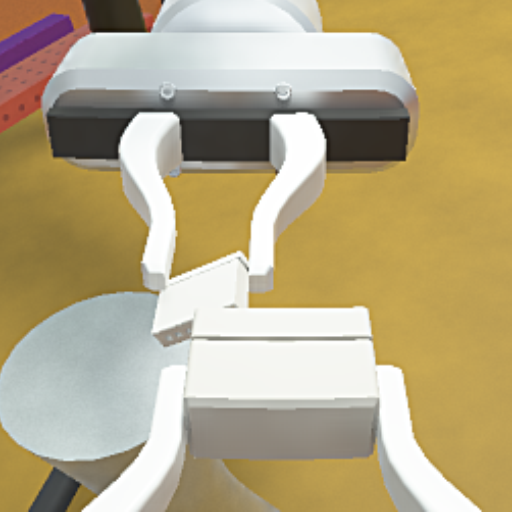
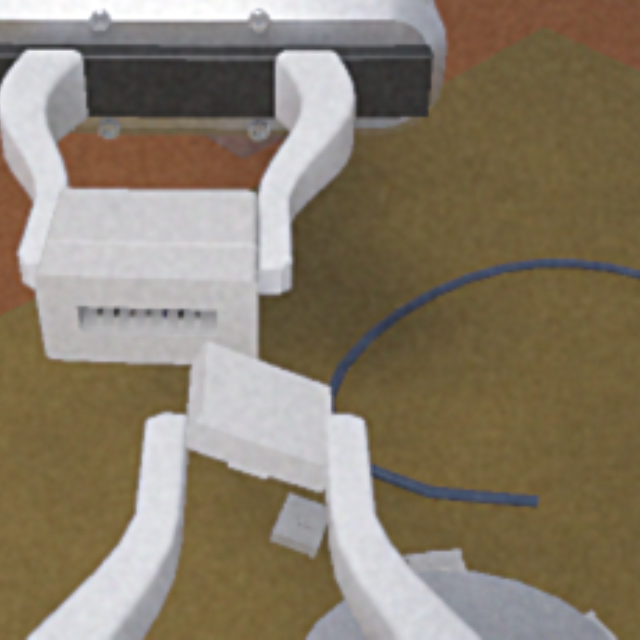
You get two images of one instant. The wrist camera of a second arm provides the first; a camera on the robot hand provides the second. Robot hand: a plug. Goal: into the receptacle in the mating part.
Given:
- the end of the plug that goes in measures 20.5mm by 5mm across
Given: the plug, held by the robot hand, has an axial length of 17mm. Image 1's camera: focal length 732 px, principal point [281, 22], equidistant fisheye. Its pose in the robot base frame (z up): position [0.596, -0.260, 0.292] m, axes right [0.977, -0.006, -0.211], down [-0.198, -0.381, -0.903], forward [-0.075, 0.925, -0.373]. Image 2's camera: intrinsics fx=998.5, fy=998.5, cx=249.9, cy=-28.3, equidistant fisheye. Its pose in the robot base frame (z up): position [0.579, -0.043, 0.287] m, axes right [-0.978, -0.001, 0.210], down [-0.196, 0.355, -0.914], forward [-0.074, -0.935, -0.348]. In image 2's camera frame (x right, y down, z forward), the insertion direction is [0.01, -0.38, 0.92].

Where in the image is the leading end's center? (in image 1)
[198, 327]
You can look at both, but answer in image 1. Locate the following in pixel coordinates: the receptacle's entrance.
[281, 340]
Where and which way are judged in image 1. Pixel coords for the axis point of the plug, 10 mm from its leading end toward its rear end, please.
[202, 296]
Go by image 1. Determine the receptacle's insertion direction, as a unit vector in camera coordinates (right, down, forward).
[0.00, 0.35, -0.93]
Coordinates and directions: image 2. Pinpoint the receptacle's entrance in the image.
[147, 322]
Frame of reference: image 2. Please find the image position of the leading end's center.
[261, 373]
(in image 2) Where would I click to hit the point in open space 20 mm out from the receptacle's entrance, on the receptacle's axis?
[134, 418]
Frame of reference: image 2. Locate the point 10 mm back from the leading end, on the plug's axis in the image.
[261, 423]
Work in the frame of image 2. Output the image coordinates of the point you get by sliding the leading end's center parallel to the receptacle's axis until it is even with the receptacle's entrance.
[261, 341]
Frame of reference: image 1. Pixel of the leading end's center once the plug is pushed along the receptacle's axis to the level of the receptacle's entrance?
[195, 351]
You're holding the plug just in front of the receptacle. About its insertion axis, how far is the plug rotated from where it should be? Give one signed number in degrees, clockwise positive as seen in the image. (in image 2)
+29°
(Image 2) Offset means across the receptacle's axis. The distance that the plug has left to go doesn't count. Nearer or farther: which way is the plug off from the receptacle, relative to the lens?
Farther
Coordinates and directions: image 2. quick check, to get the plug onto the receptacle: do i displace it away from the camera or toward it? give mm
toward the camera, 2.4 mm
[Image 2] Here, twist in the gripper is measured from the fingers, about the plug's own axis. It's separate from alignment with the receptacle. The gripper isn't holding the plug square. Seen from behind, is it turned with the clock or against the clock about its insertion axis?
It's turned with the clock.
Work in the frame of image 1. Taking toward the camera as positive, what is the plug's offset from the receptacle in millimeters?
-5.1 mm
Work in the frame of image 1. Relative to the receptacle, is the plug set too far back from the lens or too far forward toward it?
Too far back from the lens, 5.1 mm.
